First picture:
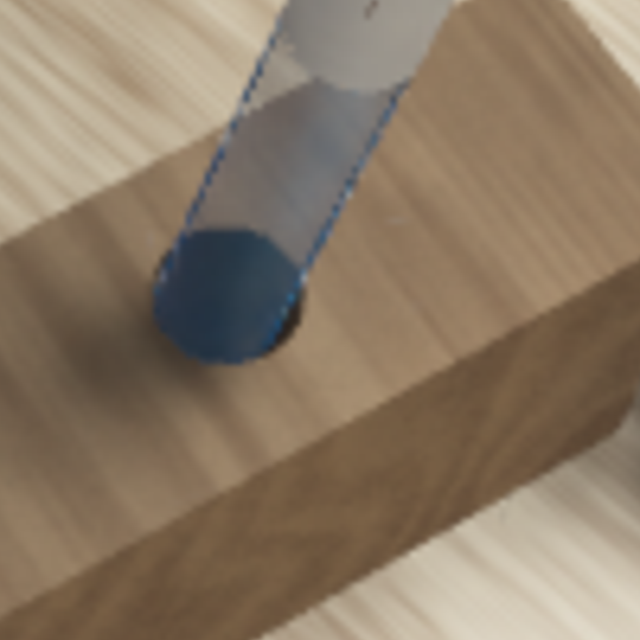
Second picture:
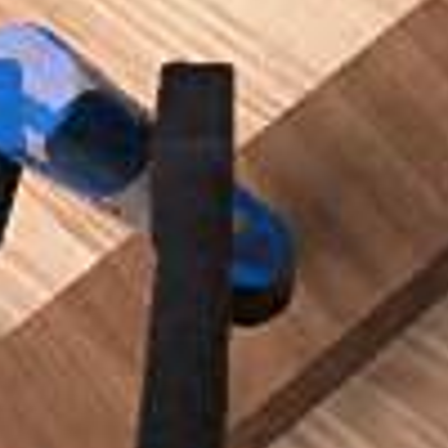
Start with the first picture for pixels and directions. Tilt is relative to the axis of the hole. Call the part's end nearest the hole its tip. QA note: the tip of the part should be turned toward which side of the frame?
Right

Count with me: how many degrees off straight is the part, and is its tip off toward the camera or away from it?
5 degrees, toward the camera.

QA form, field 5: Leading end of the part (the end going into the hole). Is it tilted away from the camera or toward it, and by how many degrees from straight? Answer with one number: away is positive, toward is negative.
-5°

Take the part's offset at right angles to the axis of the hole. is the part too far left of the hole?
yes

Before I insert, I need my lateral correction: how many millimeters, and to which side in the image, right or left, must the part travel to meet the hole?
1.1 mm, right

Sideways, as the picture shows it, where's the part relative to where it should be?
Too far left

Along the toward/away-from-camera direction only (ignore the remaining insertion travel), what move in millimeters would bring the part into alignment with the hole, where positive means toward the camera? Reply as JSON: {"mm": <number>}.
{"mm": -3.7}

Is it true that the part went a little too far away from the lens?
No
